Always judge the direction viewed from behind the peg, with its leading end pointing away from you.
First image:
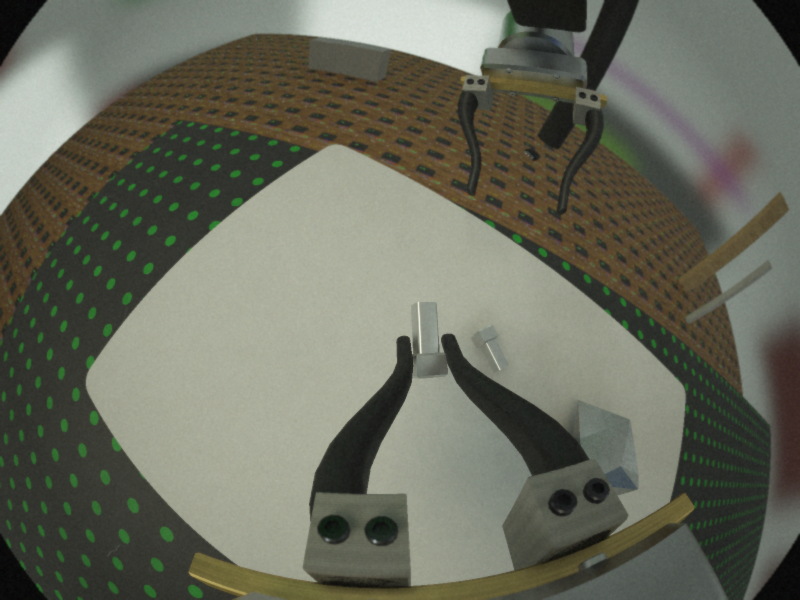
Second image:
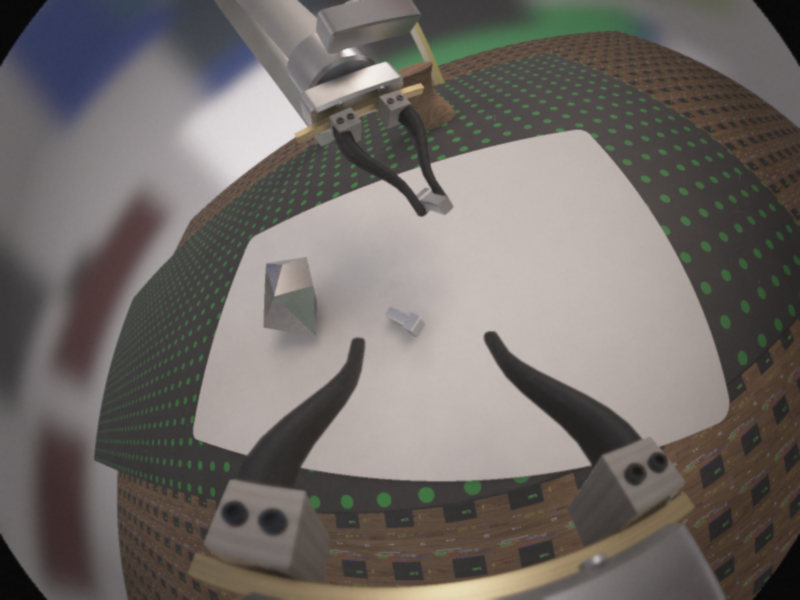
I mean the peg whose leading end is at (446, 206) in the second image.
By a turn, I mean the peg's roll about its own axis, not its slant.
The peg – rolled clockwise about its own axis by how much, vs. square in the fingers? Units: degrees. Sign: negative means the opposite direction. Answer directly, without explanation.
14.7
